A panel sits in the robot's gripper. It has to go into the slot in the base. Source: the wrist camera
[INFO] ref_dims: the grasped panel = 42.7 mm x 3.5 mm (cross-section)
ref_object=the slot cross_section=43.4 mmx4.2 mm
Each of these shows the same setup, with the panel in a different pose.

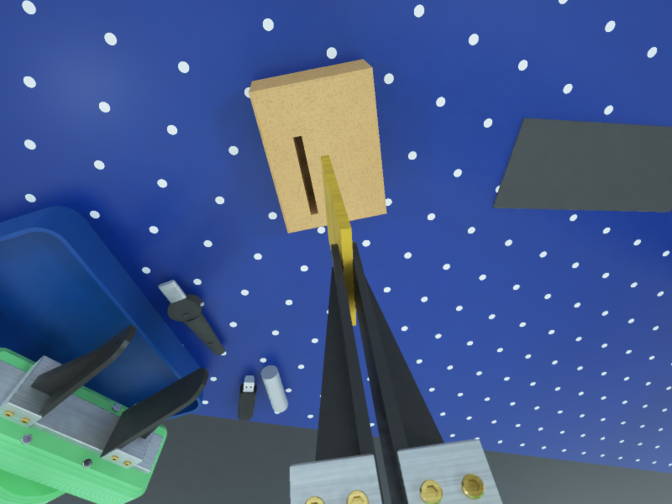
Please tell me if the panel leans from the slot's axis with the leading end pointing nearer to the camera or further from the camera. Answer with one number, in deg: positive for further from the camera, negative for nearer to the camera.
-2
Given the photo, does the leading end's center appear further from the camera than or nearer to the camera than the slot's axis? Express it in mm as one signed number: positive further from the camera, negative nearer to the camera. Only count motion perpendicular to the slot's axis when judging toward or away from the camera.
-0.2
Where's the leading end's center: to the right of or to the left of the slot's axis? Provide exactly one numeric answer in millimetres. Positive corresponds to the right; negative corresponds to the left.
8.7

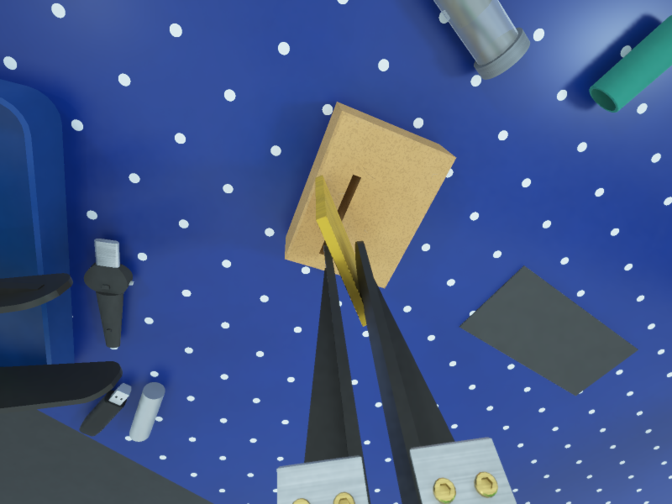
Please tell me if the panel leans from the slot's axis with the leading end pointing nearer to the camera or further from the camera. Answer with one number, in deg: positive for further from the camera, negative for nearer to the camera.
6
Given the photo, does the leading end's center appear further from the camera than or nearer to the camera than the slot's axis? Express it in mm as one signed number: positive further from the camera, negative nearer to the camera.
-1.8
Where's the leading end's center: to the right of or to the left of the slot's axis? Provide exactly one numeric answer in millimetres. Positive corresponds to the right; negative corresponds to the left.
-1.3

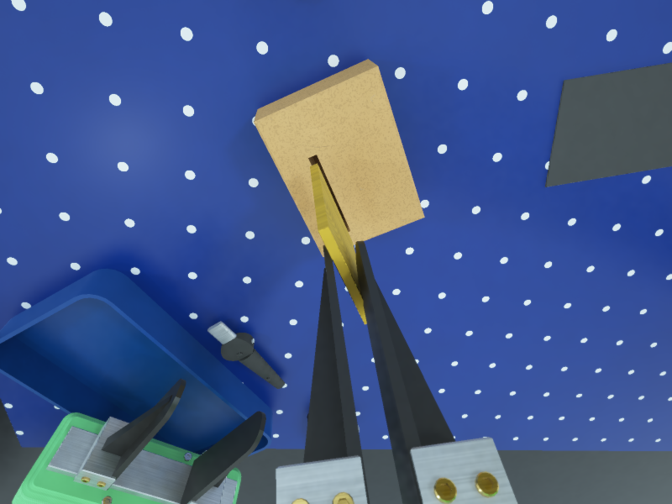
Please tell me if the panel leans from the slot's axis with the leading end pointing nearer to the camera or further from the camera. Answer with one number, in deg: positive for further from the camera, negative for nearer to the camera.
0
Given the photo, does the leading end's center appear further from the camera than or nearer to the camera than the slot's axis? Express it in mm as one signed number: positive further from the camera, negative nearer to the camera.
-0.2
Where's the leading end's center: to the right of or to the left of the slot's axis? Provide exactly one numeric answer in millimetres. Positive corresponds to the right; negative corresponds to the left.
-0.1

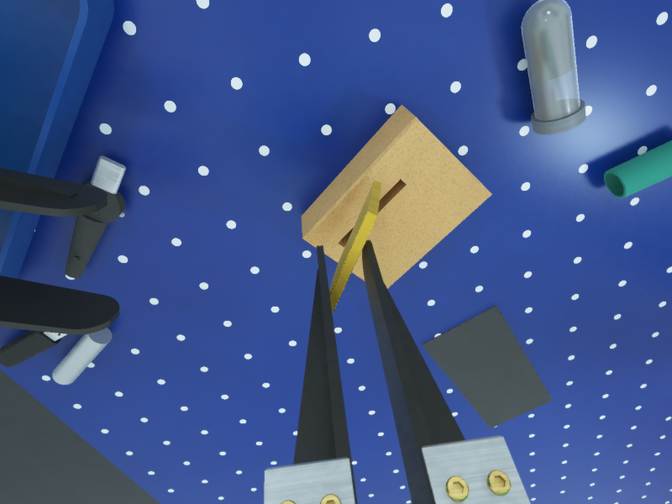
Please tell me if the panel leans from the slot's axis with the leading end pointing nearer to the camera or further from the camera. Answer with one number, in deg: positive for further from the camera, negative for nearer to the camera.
16
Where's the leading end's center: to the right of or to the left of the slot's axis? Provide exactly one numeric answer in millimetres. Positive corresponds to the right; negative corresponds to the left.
-6.6

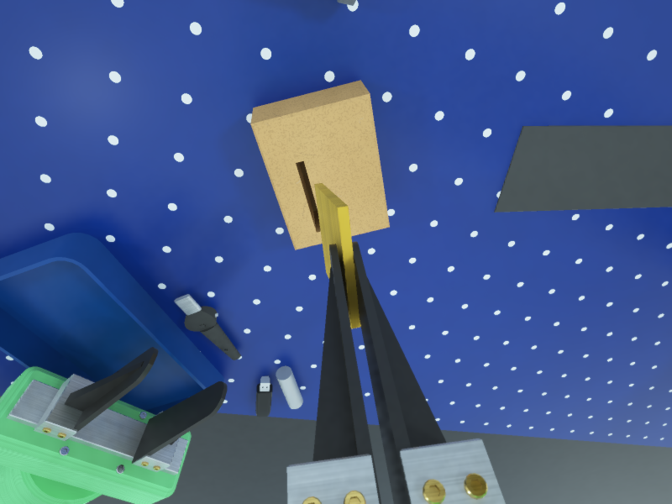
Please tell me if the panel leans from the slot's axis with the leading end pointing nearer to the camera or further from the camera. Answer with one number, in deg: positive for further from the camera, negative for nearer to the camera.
19
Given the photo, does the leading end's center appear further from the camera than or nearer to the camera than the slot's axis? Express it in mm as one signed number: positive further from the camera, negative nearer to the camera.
-0.7
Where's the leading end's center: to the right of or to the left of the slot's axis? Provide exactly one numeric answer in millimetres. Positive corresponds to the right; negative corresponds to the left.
4.4
